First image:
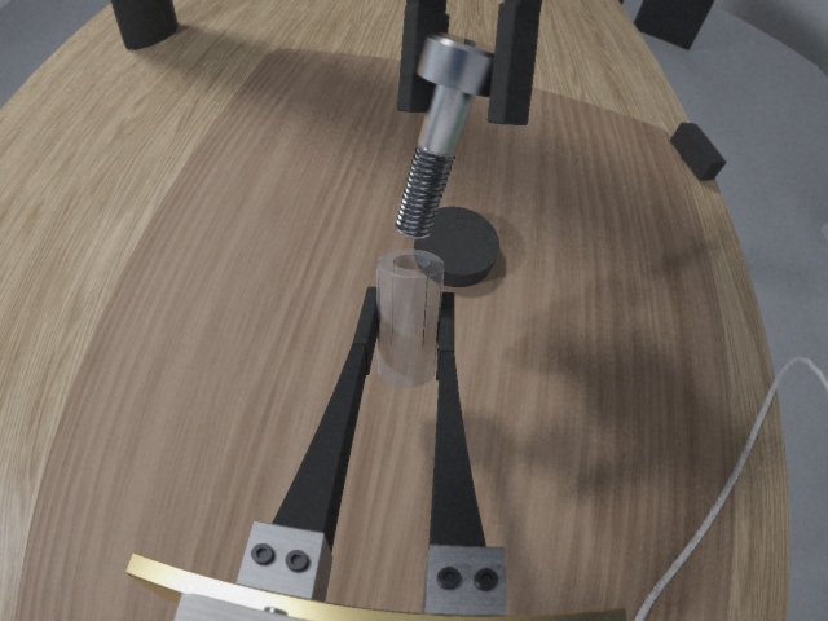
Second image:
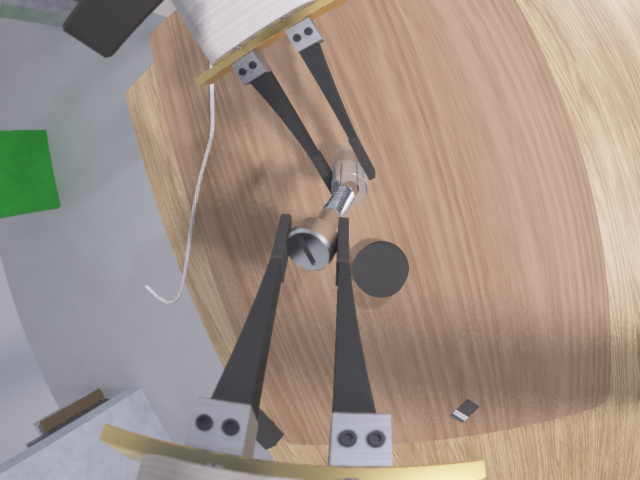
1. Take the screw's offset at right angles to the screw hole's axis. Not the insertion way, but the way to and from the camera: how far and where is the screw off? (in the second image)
5 mm too close to the camera

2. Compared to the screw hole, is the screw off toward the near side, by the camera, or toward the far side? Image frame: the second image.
Toward the near side, 5 mm.

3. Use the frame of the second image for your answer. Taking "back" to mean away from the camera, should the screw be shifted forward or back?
back

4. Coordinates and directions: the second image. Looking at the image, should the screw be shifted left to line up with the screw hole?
No

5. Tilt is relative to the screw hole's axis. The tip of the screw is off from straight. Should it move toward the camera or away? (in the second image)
toward

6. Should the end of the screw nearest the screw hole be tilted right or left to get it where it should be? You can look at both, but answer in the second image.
left

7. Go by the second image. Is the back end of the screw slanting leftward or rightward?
It slants leftward.
